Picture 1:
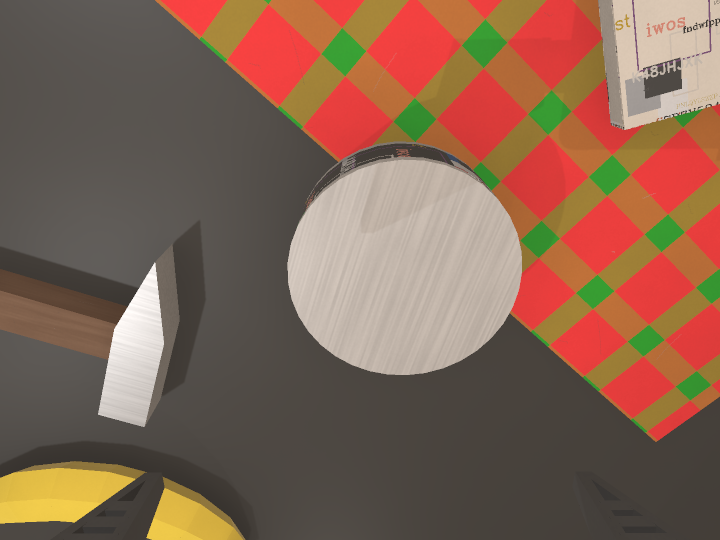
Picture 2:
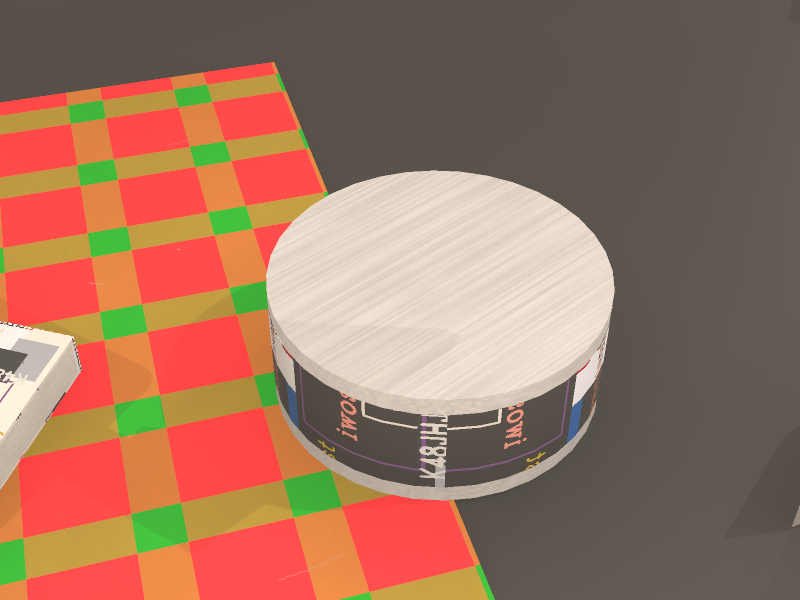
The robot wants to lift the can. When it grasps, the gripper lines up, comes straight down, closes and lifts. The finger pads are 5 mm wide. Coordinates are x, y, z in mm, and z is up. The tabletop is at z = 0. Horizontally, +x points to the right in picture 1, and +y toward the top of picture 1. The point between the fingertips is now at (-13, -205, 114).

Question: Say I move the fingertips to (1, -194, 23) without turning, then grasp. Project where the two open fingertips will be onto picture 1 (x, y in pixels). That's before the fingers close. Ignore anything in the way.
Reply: (275, 282) and (532, 281)

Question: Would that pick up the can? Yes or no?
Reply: Yes

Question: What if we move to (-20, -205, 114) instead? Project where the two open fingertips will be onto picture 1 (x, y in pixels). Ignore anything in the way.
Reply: (133, 479) and (543, 479)

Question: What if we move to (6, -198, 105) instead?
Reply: (244, 432) and (639, 431)

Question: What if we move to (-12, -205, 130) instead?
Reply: (145, 533) and (605, 533)

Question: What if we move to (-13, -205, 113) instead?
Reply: (164, 476) and (572, 475)

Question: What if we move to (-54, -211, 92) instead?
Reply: (50, 435) and (398, 434)

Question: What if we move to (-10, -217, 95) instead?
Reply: (203, 459) and (554, 459)

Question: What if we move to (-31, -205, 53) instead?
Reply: (170, 348) and (458, 346)
